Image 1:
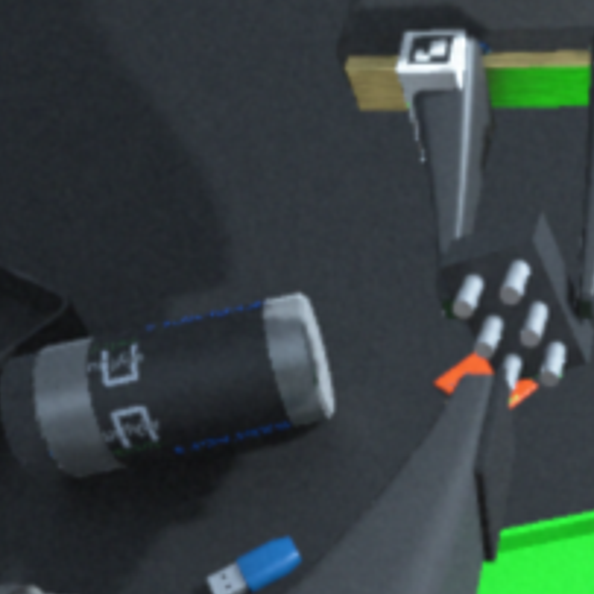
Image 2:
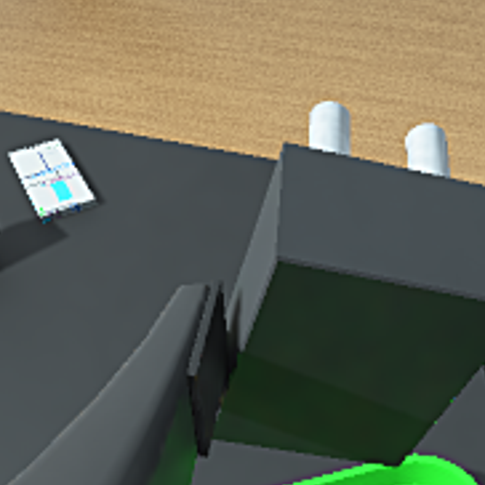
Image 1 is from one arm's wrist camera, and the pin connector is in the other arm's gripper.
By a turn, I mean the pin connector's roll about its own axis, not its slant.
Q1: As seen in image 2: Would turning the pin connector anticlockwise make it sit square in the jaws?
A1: yes

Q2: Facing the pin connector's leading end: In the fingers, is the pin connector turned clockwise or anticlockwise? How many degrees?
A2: anticlockwise, 18°
